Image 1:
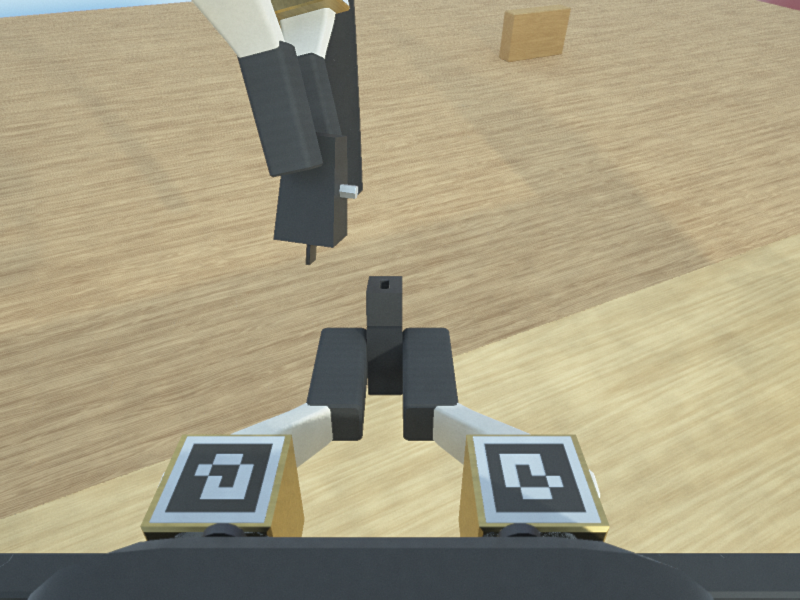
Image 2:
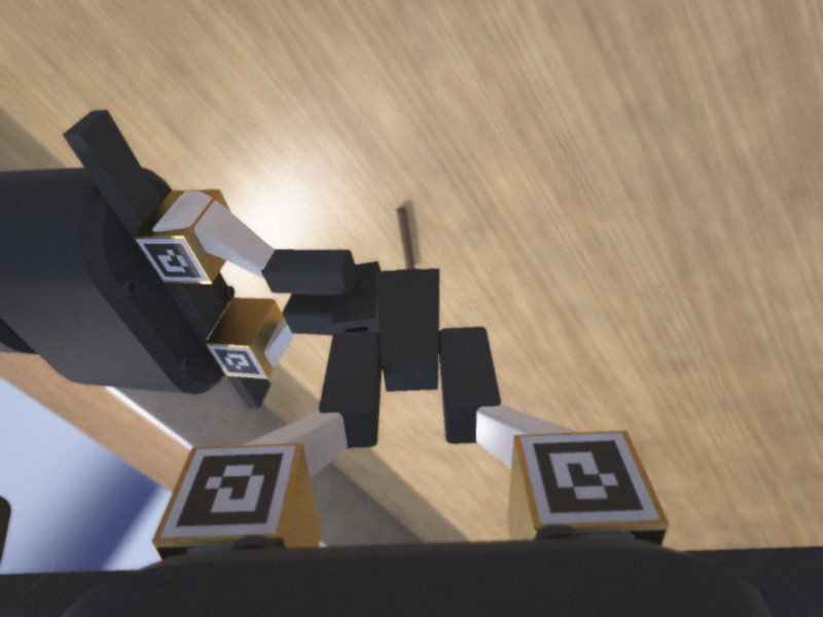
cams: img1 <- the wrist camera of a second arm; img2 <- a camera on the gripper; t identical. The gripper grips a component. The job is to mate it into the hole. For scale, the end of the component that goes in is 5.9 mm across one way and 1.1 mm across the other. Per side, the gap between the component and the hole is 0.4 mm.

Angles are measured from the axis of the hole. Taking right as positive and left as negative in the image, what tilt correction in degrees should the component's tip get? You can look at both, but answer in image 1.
6°
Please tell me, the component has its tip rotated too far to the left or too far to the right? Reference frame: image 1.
Too far to the left.
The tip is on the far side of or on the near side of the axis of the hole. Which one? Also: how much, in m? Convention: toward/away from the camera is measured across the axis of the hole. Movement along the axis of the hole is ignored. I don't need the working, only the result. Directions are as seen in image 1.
Far side, 0.020 m
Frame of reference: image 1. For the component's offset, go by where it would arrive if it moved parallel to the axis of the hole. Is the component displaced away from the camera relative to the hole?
Yes
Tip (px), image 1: (310, 262)
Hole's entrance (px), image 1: (384, 284)
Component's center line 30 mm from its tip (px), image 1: (317, 136)
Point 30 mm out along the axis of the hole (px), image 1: (383, 139)
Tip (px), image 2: (408, 270)
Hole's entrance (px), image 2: (356, 330)
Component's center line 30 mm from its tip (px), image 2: (410, 375)
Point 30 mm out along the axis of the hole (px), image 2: (350, 424)
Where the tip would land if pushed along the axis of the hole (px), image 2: (408, 269)
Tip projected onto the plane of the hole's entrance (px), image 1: (310, 263)
